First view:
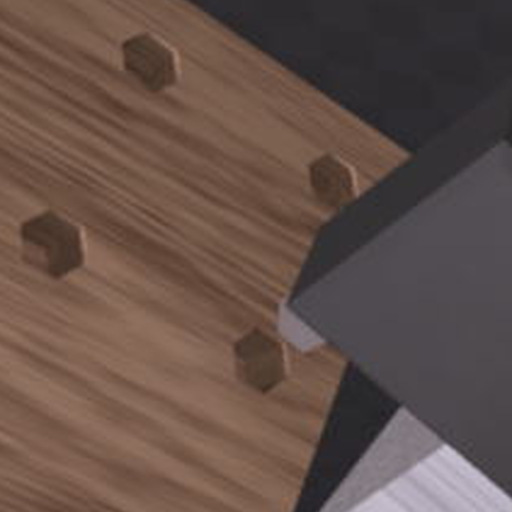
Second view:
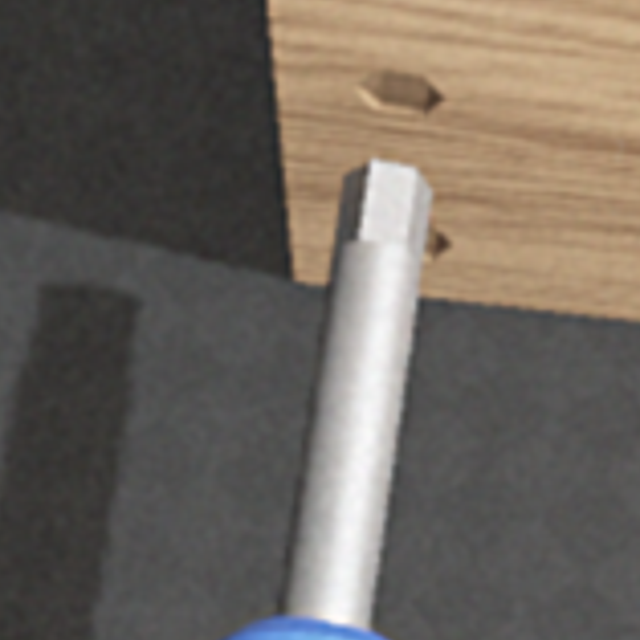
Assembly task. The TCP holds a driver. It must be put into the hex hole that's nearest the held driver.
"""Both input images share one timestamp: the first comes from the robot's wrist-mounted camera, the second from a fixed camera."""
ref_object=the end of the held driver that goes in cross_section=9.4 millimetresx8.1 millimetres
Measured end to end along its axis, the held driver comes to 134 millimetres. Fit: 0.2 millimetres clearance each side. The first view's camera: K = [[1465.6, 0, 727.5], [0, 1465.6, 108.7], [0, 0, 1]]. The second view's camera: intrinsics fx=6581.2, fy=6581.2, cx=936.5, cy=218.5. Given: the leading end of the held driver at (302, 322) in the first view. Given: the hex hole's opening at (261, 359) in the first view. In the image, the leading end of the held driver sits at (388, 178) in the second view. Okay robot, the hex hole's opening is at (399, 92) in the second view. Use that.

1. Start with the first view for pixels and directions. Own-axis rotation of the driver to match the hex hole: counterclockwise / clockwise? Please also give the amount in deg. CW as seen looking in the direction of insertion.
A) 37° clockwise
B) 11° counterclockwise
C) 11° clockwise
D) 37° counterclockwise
B
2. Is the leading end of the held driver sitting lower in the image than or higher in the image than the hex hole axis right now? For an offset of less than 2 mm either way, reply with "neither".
higher
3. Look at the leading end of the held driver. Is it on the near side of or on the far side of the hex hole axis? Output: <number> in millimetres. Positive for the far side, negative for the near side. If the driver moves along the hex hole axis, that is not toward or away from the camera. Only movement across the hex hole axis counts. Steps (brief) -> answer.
The first view: leading end at (302, 322), hex hole at (261, 359)
The second view: leading end at (388, 178), hex hole at (399, 92)
Let g be the gap along the axis, d the offset away from the first view's camera, and s the offset downward in the first view
s ≈ -2.6 mm
In the first view it looks 7.1 mm out along the axis: 0.56 g + 0.83 d + 0.01 s = 7.1
In the second view it looks 8.9 mm out along the axis: 0.88 g + 0.4 d - 0.27 s = 8.9
Solving: g = 7.8 mm, d = 3.3 mm
Answer: 3.3
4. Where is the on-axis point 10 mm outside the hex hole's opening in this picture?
(300, 342)
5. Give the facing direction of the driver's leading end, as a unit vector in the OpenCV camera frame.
[-0.72, 0.35, 0.60]
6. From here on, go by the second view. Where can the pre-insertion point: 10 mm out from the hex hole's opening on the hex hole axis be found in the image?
(385, 176)
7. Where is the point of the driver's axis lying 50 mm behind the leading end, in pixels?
(323, 612)
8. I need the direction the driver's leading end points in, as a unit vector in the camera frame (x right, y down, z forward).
[0.09, -0.88, 0.47]
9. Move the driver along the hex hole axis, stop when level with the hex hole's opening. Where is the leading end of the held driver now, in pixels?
(399, 112)
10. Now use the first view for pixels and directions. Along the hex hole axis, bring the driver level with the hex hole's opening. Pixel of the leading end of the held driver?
(271, 335)
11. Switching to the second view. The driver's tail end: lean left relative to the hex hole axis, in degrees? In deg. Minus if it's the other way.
-1
